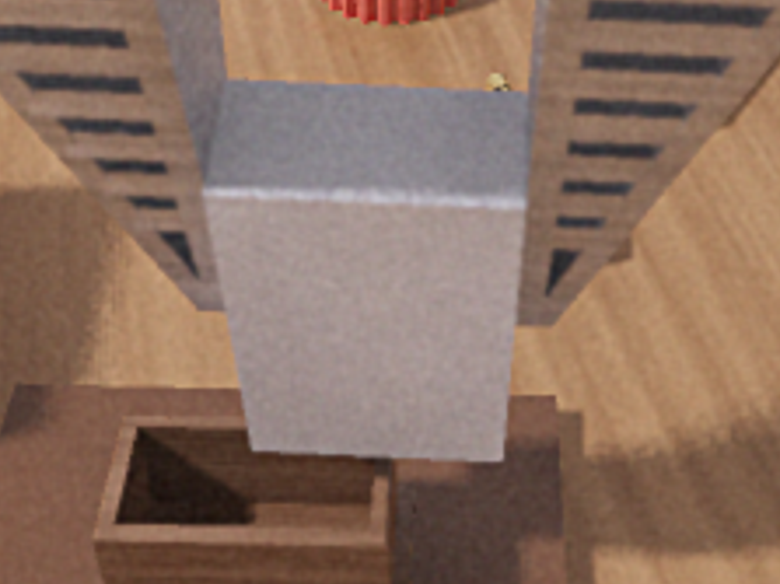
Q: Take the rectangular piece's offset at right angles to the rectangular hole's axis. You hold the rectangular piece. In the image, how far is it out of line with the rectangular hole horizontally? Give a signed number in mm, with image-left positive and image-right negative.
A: -15 mm
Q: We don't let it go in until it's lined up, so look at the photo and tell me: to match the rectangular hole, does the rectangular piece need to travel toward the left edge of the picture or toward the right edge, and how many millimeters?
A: Toward the left edge, 15 mm
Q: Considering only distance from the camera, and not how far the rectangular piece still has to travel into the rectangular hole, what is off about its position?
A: It is too far from the camera
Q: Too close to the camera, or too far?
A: Too far.
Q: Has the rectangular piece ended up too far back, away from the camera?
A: Yes
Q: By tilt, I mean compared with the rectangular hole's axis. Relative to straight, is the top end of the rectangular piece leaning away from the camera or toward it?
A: It leans 10.6 degrees toward the camera.
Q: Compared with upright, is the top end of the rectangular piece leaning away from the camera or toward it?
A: toward
